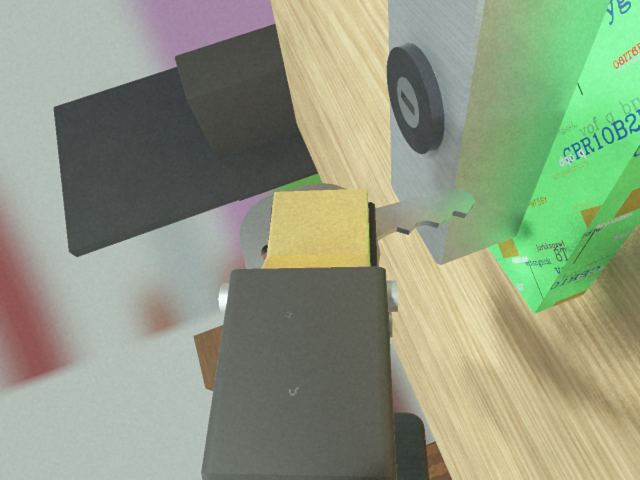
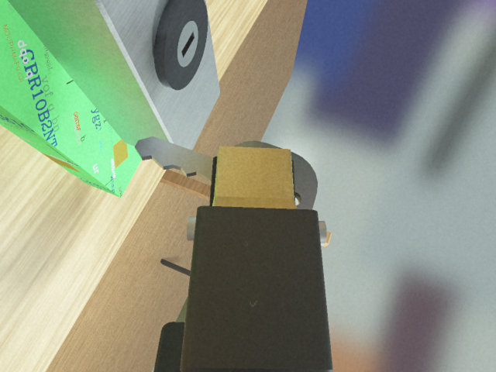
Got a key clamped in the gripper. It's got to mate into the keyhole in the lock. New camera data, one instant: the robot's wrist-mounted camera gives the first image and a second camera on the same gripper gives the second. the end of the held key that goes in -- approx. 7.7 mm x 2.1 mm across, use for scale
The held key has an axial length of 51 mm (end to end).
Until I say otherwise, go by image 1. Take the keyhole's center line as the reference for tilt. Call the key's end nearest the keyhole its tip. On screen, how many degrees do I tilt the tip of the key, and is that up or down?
5°, up
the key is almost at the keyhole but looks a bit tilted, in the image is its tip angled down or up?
its tip is angled down.
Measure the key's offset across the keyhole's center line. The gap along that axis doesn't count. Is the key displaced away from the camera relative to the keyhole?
No
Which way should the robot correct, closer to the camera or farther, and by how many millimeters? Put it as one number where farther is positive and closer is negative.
+24.1 mm
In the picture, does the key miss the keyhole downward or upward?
It misses downward in the picture.
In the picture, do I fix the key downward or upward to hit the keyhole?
Fix it upward in the picture.
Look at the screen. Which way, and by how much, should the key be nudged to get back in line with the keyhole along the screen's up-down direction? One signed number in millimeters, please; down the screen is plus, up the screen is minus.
-27.3 mm
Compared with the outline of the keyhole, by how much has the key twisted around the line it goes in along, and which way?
Clockwise, 8°.
